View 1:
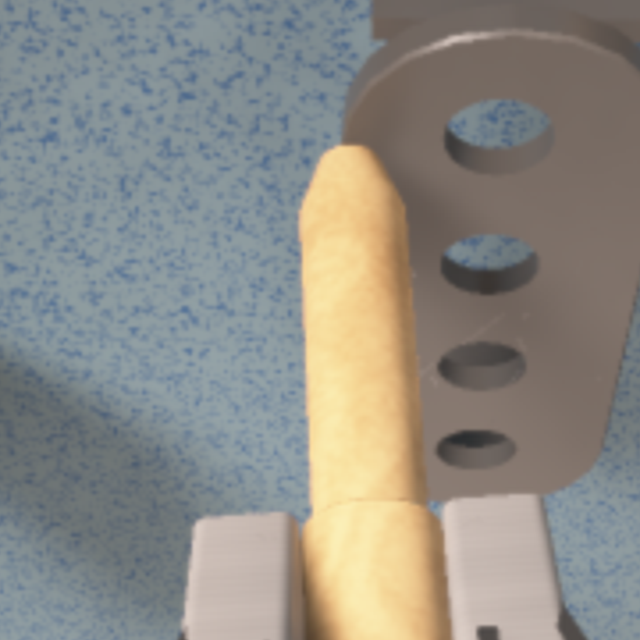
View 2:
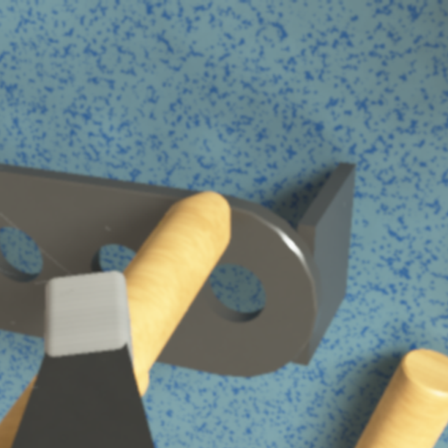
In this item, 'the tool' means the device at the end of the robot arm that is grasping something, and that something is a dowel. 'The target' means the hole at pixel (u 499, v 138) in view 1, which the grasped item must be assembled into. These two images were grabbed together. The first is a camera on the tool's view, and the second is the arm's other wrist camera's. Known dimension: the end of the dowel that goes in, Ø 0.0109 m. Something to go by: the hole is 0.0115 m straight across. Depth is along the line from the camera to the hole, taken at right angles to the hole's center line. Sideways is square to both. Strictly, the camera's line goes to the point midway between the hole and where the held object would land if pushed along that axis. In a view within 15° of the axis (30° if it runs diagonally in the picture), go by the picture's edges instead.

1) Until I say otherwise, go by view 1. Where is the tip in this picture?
[349, 166]
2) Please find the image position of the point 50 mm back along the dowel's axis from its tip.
[375, 593]
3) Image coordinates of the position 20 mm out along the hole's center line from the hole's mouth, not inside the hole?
[502, 299]
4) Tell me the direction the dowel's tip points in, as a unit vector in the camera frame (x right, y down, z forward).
[-0.07, -0.89, 0.45]
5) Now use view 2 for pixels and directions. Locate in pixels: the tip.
[210, 209]
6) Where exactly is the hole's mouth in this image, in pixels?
[233, 293]
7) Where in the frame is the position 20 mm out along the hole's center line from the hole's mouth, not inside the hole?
[191, 354]
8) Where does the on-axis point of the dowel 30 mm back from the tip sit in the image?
[141, 309]
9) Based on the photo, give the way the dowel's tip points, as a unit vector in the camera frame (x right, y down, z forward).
[0.39, -0.60, 0.70]
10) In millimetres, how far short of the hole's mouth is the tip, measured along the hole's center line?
0.4 mm
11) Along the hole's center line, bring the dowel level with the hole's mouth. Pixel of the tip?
[211, 208]
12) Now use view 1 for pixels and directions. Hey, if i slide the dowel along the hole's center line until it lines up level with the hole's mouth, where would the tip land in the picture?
[350, 163]
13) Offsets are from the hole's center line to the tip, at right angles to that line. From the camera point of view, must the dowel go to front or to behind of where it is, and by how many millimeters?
To front, 3.9 mm
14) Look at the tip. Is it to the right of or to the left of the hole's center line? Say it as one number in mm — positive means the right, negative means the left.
-15.6
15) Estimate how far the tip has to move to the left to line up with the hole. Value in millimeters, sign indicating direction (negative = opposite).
-15.6
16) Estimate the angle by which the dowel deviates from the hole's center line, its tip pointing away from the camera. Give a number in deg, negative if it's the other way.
+1
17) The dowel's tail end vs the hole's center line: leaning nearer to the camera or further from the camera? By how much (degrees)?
Nearer, 1 deg
